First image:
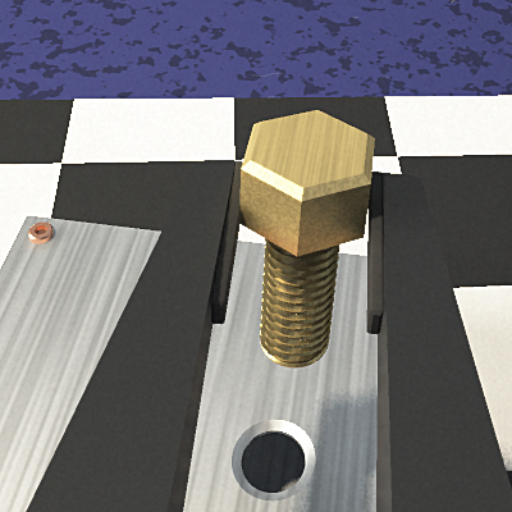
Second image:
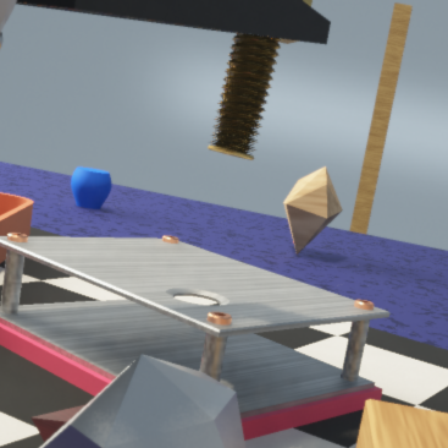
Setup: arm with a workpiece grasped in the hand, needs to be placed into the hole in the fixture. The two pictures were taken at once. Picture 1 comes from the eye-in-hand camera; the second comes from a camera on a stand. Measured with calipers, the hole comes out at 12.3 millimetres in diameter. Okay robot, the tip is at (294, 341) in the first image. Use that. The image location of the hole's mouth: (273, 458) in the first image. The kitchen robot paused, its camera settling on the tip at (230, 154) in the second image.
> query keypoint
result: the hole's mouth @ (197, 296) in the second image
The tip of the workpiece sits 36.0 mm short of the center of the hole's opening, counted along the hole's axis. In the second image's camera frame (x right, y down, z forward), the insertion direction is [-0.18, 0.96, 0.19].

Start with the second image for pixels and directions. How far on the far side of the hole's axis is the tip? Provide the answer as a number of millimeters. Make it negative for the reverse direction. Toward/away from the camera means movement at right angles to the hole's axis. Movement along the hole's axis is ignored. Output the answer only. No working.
-0.5

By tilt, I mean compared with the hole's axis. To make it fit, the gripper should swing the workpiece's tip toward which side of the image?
Right

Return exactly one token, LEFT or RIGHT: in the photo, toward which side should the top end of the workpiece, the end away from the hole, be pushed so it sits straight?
LEFT

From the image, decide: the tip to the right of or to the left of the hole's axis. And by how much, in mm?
Right, 2.2 mm

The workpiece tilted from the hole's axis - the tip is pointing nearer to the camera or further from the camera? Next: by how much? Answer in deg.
Nearer, 4.5°

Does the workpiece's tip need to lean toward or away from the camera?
It needs to lean away from the camera.
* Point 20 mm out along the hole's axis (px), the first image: (278, 399)
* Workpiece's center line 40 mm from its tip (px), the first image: (310, 154)
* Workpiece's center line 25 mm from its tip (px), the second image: (254, 51)
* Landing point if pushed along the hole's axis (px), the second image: (206, 298)
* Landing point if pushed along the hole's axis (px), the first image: (284, 454)

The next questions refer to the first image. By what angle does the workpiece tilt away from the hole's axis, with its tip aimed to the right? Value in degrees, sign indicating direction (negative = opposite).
0.0
